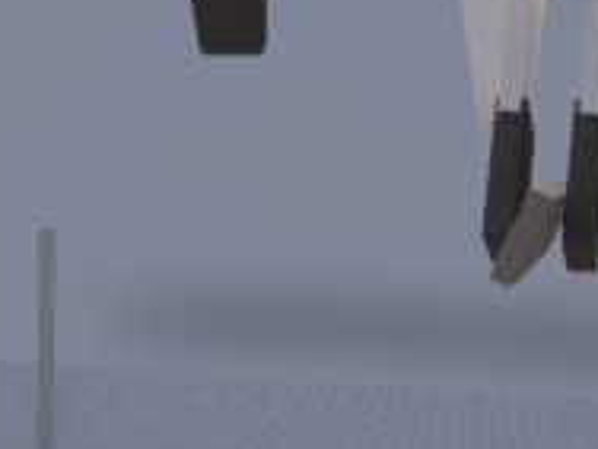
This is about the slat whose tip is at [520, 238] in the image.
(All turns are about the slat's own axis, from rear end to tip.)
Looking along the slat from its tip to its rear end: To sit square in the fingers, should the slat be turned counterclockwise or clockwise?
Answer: counterclockwise
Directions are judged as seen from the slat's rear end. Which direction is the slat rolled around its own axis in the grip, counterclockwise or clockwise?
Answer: counterclockwise
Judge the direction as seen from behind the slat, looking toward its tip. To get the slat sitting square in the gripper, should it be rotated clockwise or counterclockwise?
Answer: clockwise
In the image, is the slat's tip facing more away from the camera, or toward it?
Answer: toward
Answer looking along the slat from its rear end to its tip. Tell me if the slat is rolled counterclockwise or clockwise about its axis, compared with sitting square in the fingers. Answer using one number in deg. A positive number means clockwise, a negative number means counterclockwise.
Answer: -22
